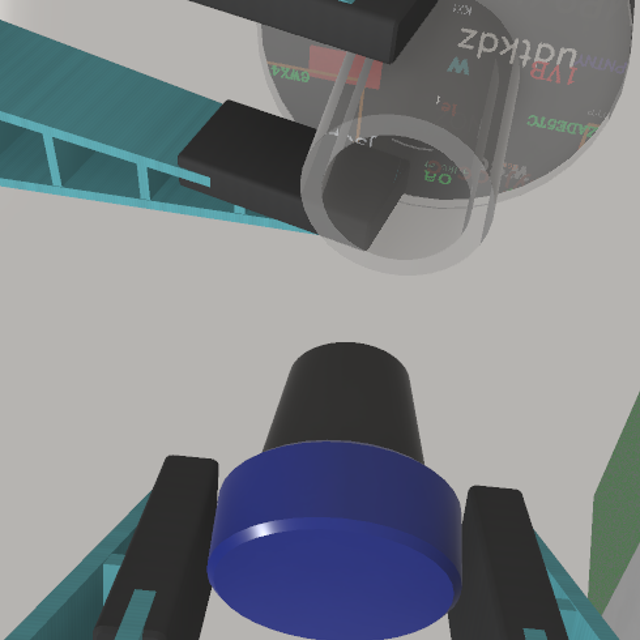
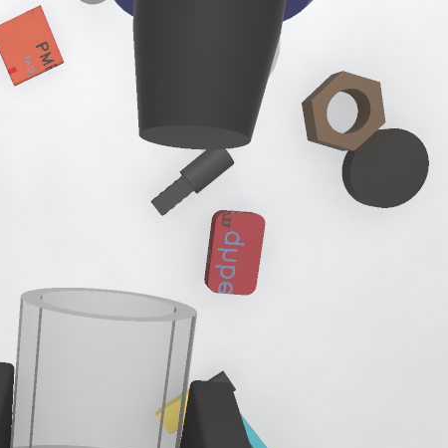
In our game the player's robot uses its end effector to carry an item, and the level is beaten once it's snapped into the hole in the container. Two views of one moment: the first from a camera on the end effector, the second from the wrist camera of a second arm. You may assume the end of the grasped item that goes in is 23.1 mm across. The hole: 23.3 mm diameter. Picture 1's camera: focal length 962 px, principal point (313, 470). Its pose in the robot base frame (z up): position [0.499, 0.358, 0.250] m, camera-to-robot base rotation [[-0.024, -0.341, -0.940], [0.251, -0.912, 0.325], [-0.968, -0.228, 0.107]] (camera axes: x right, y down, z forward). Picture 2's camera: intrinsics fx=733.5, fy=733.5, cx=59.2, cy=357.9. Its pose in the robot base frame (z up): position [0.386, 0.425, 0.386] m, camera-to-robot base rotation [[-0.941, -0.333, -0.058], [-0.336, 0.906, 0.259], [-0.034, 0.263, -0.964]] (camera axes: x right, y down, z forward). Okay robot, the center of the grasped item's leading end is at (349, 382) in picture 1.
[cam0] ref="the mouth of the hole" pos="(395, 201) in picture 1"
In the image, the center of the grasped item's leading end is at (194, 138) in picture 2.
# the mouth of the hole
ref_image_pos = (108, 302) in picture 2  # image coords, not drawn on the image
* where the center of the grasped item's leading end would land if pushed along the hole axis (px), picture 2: (173, 308)
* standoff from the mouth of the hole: 27.9 mm
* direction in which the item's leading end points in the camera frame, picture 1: [0.08, -0.82, 0.56]
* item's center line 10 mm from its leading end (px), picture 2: (201, 74)
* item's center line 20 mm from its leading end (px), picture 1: (340, 497)
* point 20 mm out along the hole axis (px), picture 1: (369, 292)

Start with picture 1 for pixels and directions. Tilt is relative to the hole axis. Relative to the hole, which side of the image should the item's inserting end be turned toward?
Right

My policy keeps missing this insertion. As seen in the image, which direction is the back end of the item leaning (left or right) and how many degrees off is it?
Right, 9 degrees
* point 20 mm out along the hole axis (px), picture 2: (120, 182)

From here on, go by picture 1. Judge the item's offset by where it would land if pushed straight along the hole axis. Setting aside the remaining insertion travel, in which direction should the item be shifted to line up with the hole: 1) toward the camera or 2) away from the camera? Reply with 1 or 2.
1

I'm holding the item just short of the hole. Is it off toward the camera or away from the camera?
It's off away from the camera.
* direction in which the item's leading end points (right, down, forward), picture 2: [-0.09, 0.99, 0.10]
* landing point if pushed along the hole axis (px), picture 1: (385, 254)
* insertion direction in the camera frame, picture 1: [0.23, -0.80, 0.56]
